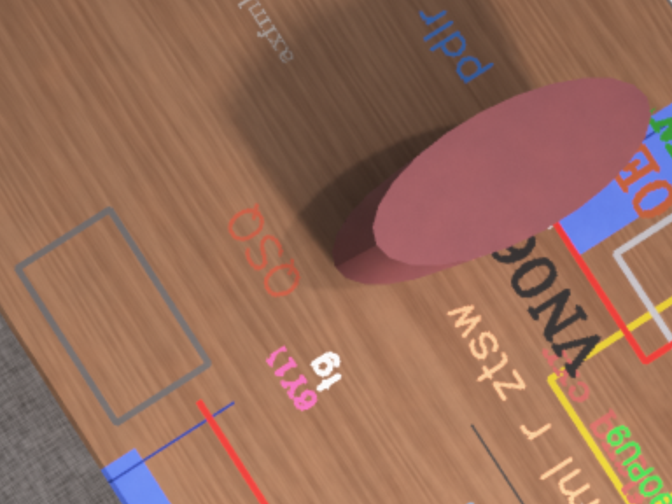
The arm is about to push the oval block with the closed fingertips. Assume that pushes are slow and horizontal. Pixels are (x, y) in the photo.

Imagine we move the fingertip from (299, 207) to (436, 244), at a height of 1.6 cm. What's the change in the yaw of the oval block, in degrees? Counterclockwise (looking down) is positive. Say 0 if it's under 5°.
33
